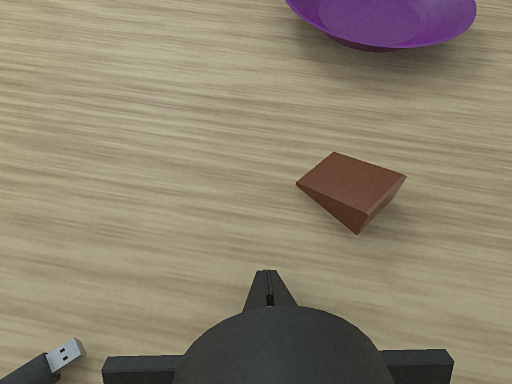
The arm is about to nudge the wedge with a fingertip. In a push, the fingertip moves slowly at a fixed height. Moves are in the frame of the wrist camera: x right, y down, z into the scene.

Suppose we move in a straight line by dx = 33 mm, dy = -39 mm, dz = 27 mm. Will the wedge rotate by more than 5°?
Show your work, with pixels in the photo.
The push goes from [266, 274] to [323, 193].
In the photo, it goes mostly up.
The center of mass is at [354, 190].
The push's line passes left of the center of mass.
Pushing up, left of the center of mass, turns it clockwise.
Answer: Yes
